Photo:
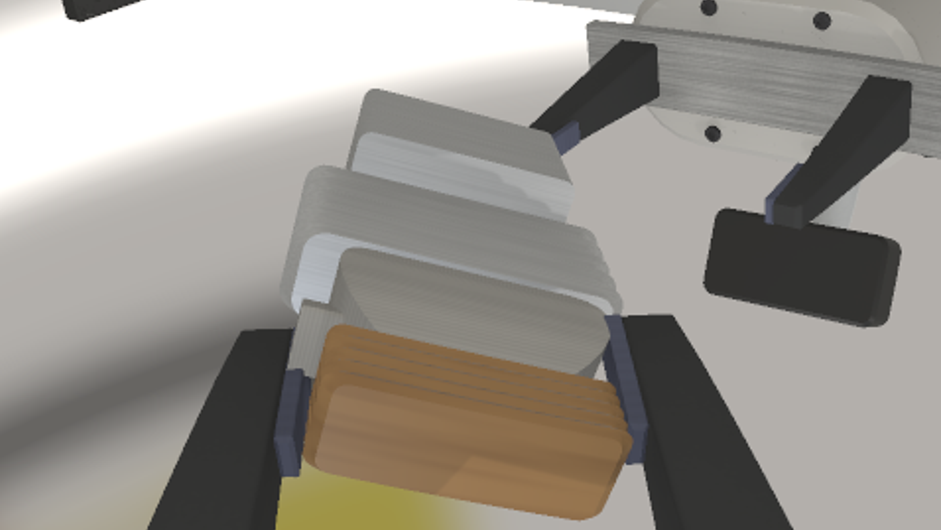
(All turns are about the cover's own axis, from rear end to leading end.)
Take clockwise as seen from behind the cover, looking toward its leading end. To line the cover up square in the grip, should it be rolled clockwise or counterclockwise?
counterclockwise
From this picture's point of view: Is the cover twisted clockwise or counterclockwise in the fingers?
clockwise
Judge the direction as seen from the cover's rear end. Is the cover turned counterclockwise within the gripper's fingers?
no
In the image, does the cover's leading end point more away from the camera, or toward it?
away
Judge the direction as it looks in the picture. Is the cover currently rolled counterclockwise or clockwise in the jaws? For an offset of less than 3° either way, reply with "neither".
clockwise
